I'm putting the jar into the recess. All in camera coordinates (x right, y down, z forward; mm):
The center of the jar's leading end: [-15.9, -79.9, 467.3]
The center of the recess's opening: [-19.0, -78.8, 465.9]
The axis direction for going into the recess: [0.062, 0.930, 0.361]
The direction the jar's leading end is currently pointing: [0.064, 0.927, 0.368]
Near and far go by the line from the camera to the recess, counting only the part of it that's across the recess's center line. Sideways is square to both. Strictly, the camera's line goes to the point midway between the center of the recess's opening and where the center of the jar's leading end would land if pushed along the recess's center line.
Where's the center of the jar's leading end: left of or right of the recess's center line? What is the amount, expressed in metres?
right, 0.003 m
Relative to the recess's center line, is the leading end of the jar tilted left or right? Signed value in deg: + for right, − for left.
0.1
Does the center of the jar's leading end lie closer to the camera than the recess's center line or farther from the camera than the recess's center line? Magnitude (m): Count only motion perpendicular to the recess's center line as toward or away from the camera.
farther, 0.002 m
